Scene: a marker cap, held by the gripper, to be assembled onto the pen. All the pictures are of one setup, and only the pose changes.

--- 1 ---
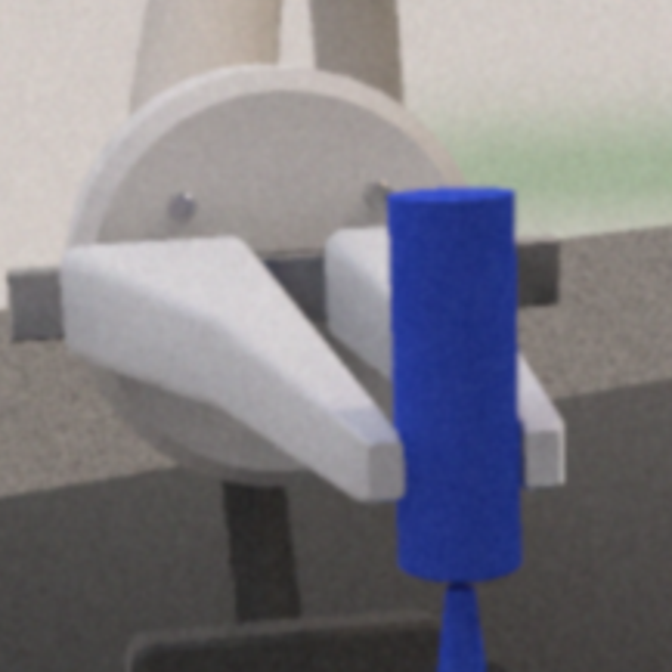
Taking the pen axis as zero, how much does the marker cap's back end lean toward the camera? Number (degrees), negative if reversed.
0

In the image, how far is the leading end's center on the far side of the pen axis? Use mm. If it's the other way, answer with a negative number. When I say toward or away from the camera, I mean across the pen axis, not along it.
0
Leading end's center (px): (459, 564)

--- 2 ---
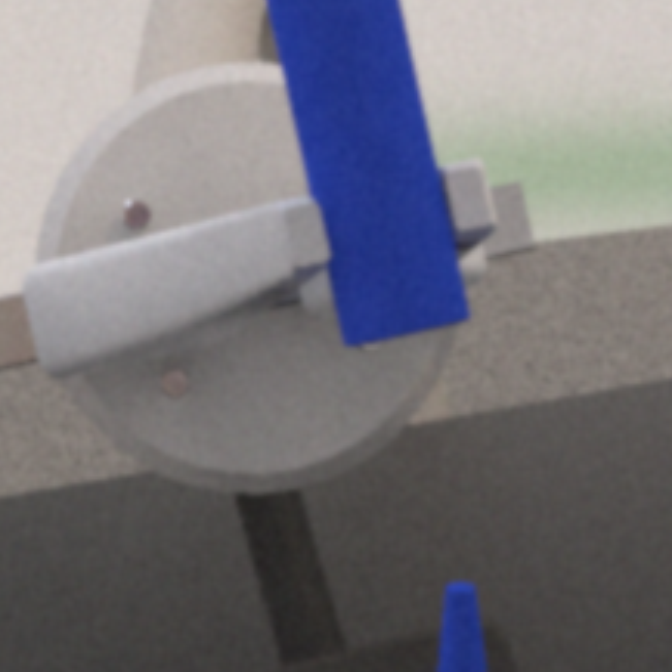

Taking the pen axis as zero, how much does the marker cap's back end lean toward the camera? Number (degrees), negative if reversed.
-9

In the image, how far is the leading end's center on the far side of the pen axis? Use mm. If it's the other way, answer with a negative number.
-6
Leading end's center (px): (407, 333)

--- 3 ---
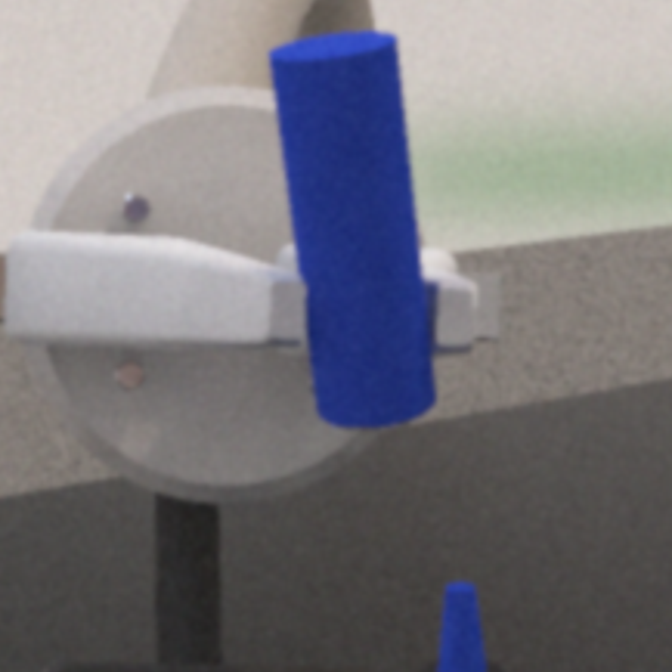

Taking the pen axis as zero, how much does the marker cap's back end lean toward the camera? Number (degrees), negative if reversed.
9

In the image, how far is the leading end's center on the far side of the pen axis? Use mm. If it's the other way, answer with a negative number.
6
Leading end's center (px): (376, 406)

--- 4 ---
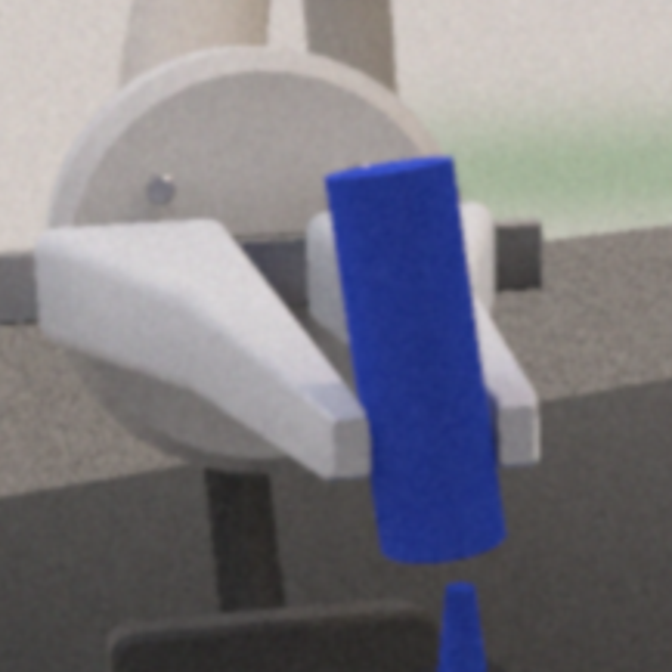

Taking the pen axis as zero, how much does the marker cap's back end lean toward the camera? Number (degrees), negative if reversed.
0

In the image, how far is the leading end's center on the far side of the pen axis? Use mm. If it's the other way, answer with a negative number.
-4
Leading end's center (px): (443, 543)

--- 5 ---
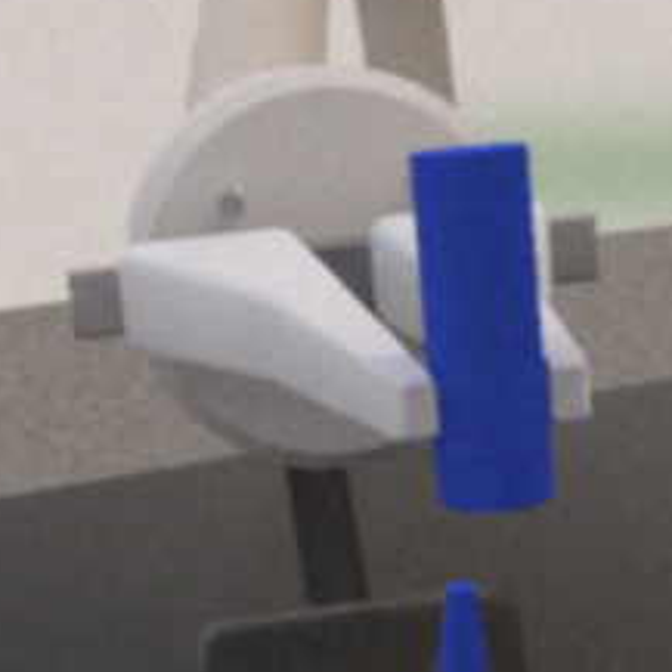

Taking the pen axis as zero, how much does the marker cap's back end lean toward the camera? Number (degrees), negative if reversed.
-1

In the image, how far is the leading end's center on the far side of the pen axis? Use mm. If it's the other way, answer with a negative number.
13
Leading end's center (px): (496, 498)

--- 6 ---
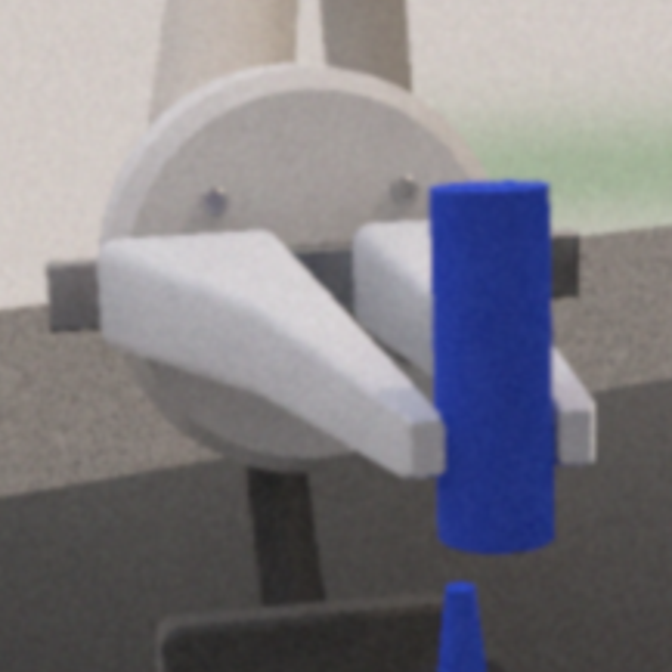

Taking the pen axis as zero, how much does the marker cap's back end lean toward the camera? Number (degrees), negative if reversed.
0

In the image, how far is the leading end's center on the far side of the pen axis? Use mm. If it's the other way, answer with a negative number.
11
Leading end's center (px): (496, 537)
